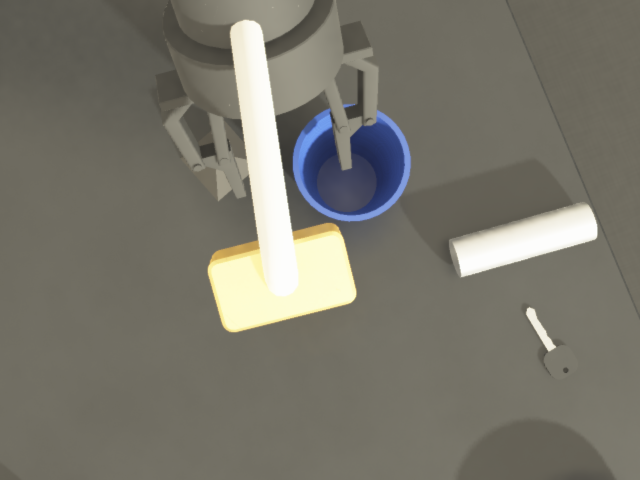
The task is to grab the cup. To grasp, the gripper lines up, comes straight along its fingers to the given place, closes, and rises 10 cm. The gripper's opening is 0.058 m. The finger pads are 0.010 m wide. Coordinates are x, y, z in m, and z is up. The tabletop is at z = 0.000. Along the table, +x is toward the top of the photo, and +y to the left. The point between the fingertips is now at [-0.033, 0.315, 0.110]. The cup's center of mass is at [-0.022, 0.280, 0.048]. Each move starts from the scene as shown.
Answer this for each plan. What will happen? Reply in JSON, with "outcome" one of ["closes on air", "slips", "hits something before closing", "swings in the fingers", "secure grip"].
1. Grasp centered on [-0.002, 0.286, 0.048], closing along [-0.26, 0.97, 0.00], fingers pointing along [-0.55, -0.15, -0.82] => {"outcome": "slips"}
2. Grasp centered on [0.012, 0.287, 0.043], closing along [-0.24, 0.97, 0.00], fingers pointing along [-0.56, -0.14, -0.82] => {"outcome": "closes on air"}
